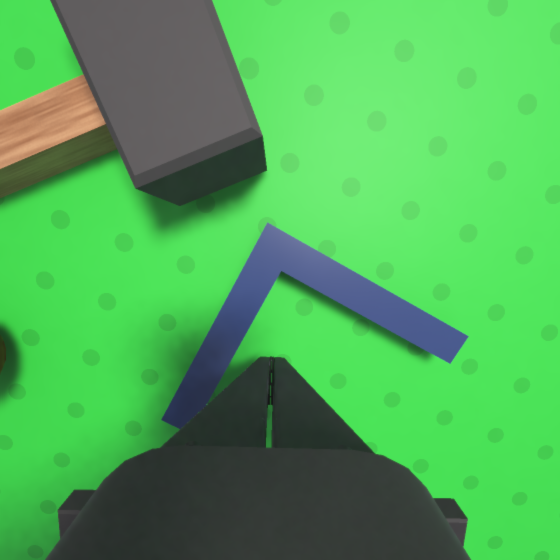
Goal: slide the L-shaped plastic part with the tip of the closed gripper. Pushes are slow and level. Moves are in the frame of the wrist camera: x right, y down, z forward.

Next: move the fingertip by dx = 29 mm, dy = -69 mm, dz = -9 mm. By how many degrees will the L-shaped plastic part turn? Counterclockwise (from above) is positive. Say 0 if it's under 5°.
0
